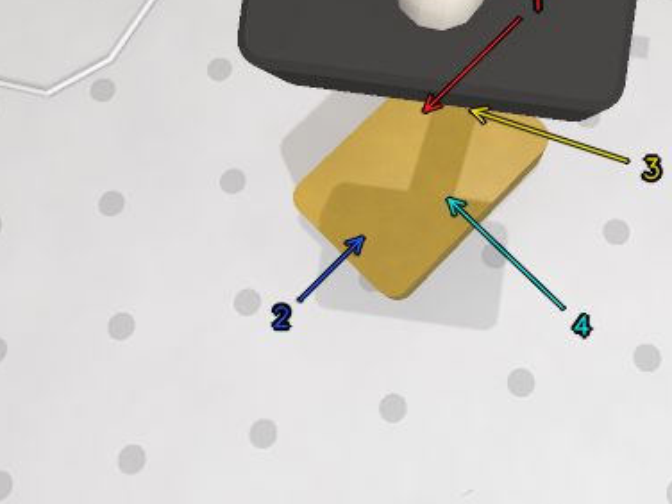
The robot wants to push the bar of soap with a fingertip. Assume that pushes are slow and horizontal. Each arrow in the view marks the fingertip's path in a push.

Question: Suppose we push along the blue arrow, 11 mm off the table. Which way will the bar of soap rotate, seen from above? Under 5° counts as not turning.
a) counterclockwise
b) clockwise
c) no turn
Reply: c
